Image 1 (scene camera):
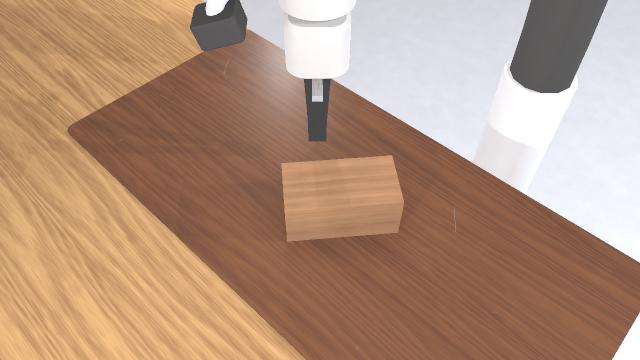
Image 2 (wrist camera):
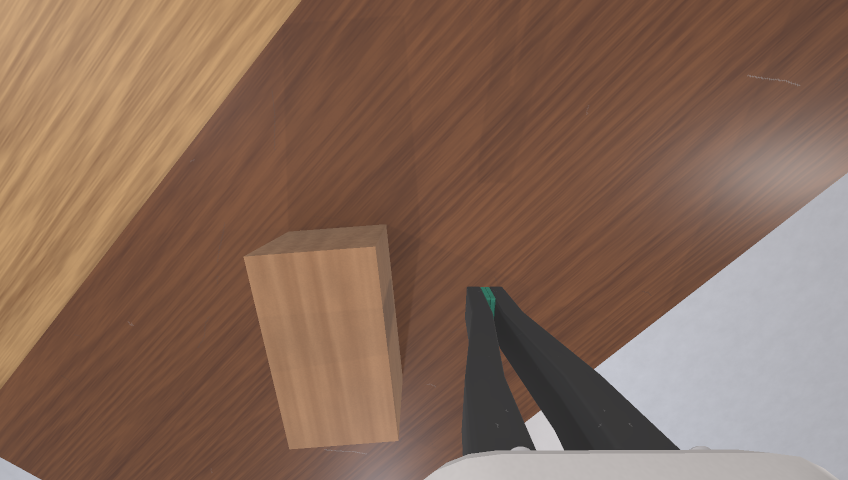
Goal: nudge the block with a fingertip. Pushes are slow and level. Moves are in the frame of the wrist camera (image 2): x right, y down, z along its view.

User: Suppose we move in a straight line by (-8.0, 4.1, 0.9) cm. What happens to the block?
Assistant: It slides, and turns clockwise by about 30° (seen from above).
